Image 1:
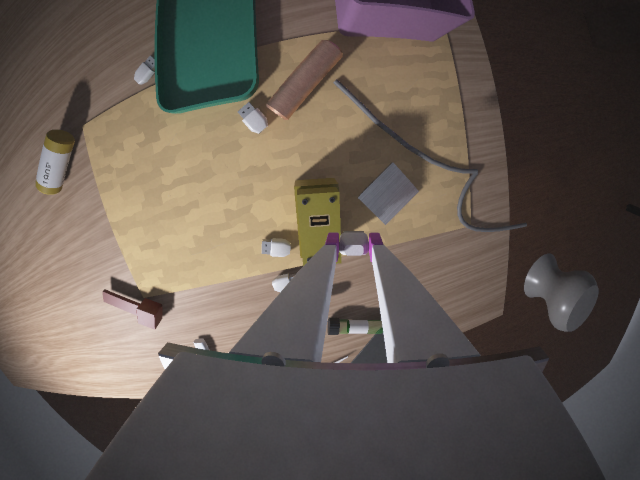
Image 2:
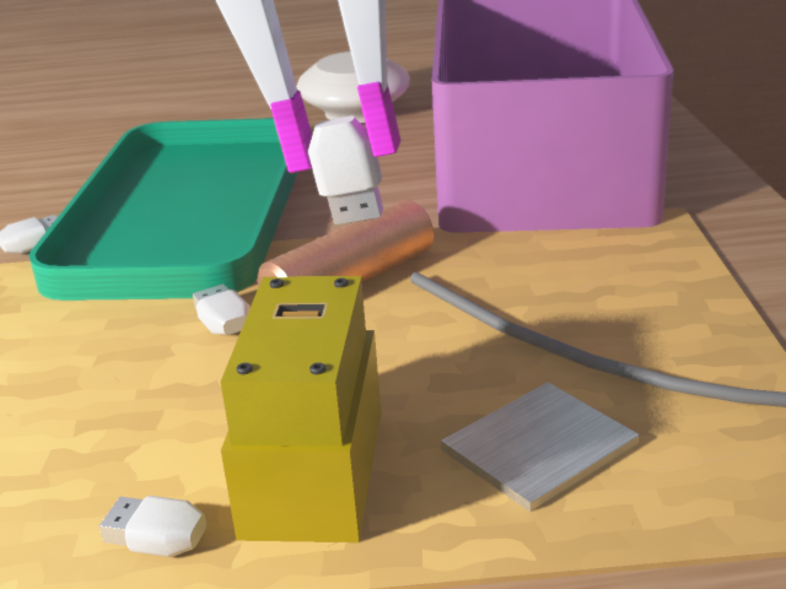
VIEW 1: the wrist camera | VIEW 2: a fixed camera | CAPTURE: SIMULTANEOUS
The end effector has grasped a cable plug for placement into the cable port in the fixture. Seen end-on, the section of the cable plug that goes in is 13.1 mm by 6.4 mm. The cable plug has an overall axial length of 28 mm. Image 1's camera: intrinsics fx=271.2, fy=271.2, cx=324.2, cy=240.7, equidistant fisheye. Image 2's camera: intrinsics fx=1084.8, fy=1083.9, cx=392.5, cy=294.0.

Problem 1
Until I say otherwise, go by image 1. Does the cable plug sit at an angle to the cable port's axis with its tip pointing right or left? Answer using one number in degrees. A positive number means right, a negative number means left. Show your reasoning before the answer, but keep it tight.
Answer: Tip at (353, 235)
20 mm back along its center line: (354, 245)
If it were straight, that would be at (359, 247)
The difference has a component of 4.9 px left
At about 1.71 px/mm, that's 4.9 / 1.71 = 2.9 mm
Its tail end leans asin(2.9 / 20) = 8° that way, so its tip points right
So: 8
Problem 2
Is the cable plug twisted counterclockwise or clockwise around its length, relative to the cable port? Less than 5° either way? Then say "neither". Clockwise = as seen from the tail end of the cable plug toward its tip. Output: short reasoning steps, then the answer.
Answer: Across its tip, its midline runs from (343, 235) to (363, 235)
Matched to the cable port, that would run from (343, 236) to (363, 235)
So it's rolled about 1° clockwise
So: neither
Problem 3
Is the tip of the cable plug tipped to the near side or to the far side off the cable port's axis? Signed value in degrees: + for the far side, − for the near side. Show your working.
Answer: If it were straight, the cable plug would be seen about 23° from end-on
It's seen about 17° from end-on
Its tail end leans 23 - 17 = 6° to the near side, so its tip points to the far side
So: 6
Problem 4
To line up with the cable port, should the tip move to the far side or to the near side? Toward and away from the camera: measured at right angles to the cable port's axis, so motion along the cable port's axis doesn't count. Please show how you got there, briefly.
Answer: Image 1: tip at (353, 235), cable port at (319, 220)
Image 2: tip at (359, 217), cable port at (300, 310)
Let g be the gap along the axis, d the offset away from image 1's camera, and s the offset to the right in image 1
s ≈ 18.8 mm
In image 1 it looks 14.1 mm out along the axis: 0.31 g + 0.94 d - 0.14 s = 14.1
In image 2 it looks 23.7 mm out along the axis: 0.87 g - 0.5 d + 0.03 s = 23.7
Solving: g = 31.0 mm, d = 7.6 mm
So: Near side
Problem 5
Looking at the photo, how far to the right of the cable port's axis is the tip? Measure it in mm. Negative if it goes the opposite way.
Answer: 18.8
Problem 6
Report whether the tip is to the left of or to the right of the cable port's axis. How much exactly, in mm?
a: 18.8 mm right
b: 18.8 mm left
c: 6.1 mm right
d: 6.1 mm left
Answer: a
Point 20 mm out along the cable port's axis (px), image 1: (321, 229)
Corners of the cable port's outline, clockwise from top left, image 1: (310, 216), (328, 215), (328, 224), (310, 226)
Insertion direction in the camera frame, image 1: [-0.08, -0.37, 0.93]
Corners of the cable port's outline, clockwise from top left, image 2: (279, 304), (325, 304), (321, 316), (275, 317)
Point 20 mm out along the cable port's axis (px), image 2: (293, 250)
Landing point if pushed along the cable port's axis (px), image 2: (367, 313)
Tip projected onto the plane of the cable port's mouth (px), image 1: (346, 221)
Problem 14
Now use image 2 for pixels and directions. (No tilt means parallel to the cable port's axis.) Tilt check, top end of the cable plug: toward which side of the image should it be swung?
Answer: Right
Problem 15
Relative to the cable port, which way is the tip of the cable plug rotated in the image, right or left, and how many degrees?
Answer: Right, 9 degrees
